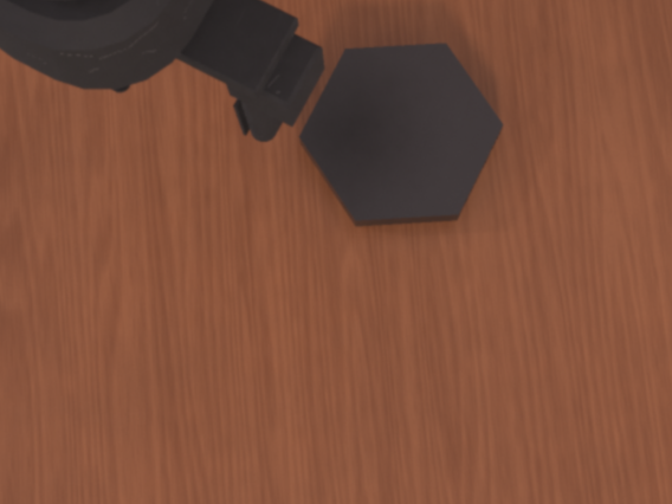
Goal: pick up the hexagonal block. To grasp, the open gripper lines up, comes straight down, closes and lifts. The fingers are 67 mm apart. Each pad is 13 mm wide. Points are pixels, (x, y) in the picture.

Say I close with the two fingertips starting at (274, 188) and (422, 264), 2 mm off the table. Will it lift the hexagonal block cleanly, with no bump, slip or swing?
No.
